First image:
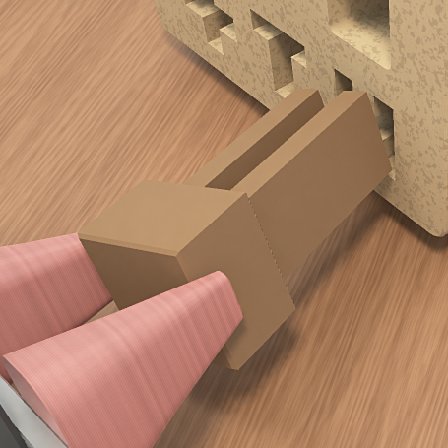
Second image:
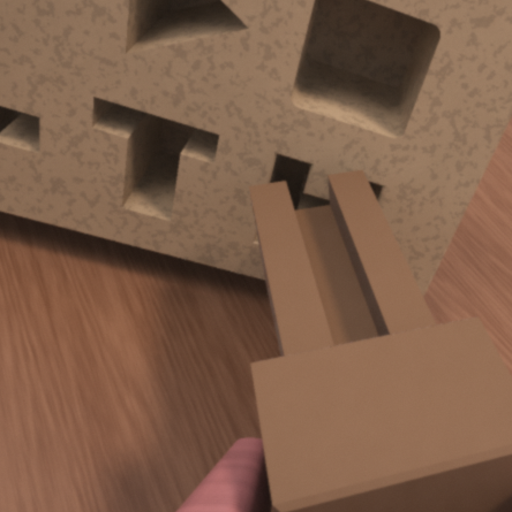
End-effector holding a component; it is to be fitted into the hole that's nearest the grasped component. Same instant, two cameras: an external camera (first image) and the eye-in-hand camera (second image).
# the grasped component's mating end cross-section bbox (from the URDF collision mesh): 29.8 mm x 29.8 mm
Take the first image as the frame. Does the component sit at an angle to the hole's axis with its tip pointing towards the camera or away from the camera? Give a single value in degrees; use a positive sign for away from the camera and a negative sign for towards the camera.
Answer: 13
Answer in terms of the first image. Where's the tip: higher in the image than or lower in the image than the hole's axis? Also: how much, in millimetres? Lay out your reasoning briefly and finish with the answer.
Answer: Tip at (346, 127), hole at (364, 124)
Gap along the axis ≈ 6.4 mm
Pushed straight in, it lands at (361, 119)
Its miss has a component of 6.2 px up in the image
Scale that way ≈ 2.99 px/mm
Offset = 6.2 / 2.99 = 2.1 mm
Answer: 2.1 mm higher
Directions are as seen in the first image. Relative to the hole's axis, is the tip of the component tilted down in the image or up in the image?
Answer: up
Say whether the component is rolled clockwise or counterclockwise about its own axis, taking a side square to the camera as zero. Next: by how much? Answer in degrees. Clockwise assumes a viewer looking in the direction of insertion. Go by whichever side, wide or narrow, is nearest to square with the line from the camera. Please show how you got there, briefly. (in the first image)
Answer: Across its tip, its midline runs from (334, 91) to (358, 161)
Square to the camera, that would run from (318, 96) to (374, 157)
So it's rolled about 34° clockwise
Answer: 34° clockwise
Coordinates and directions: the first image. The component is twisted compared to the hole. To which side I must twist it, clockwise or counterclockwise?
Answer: Clockwise
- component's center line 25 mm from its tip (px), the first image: (302, 167)
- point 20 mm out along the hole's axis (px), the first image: (317, 150)
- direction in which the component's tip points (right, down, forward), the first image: [0.51, -0.61, 0.61]
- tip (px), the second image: (310, 222)
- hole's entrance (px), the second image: (316, 215)
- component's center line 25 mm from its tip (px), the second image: (329, 279)
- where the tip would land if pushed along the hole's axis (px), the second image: (313, 209)
